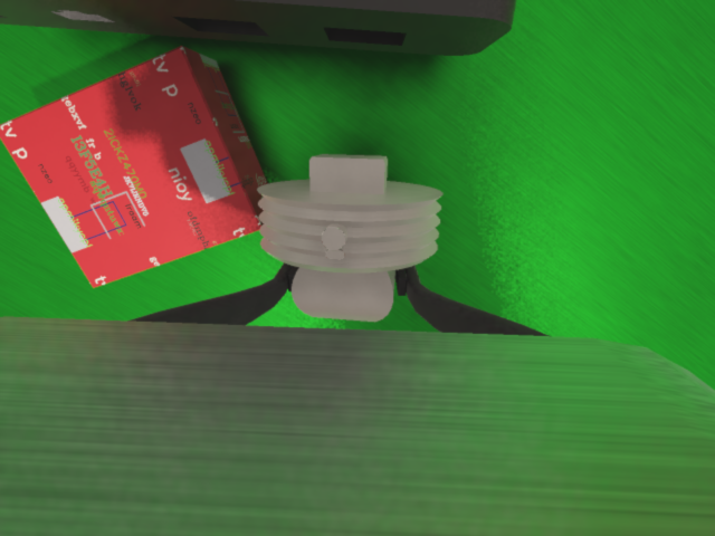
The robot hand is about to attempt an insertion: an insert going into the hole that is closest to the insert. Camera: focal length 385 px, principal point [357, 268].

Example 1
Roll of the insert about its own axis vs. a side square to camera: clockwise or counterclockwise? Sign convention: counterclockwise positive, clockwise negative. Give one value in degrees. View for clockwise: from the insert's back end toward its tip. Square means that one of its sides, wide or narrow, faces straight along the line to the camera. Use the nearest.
8
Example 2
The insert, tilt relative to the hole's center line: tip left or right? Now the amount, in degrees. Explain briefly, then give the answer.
Tip at [350, 156]
30 mm back along its center line: [349, 260]
If it were straight, that would be at [344, 259]
The difference has a component of 4.5 px right
At about 3.33 px/mm, that's 4.5 / 3.33 = 1.4 mm
Its back end leans asin(1.4 / 30) = 3° that way, so its tip points left
So: left, 3°
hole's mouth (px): [365, 37]
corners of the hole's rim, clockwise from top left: [322, 27], [406, 33], [402, 45], [329, 40]
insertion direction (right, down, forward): [0.07, -0.94, -0.34]
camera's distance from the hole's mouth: 11.5 cm
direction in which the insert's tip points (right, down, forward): [0.02, -0.94, -0.34]
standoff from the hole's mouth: 29.4 mm
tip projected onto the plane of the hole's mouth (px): [358, 34]
